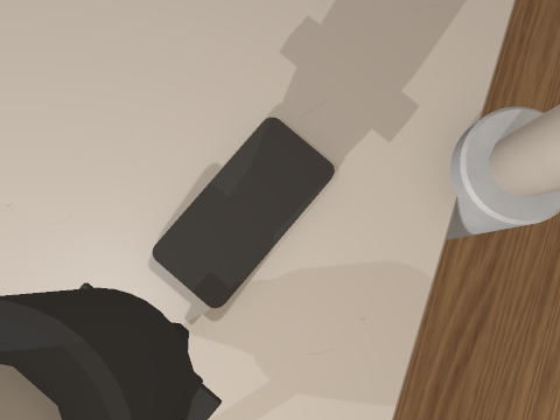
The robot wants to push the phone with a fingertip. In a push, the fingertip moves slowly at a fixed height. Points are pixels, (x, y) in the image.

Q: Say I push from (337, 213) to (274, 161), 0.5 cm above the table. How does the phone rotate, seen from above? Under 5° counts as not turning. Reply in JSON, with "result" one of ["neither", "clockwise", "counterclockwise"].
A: {"result": "counterclockwise"}

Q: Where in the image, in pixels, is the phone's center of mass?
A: (244, 211)

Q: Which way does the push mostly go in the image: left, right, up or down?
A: left
